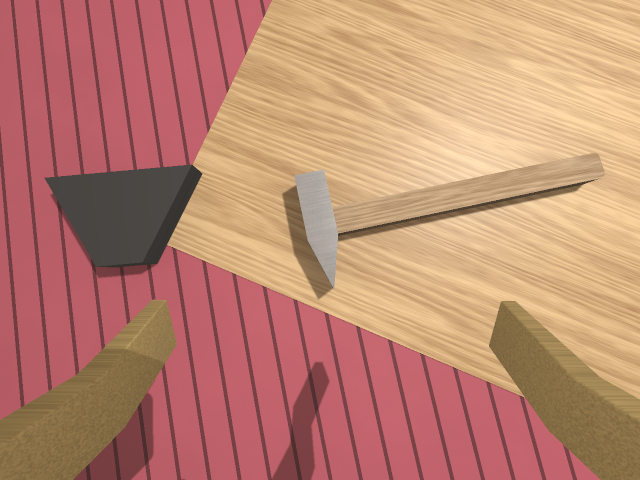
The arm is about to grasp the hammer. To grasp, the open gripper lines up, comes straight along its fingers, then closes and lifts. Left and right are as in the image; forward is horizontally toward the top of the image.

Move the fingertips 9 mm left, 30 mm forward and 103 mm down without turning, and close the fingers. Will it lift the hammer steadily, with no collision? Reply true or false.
true

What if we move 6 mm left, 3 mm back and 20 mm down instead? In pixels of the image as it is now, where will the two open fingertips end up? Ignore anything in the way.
(181, 322) and (452, 323)

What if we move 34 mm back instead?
(165, 433) and (501, 435)

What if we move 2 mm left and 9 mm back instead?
(163, 351) and (489, 352)
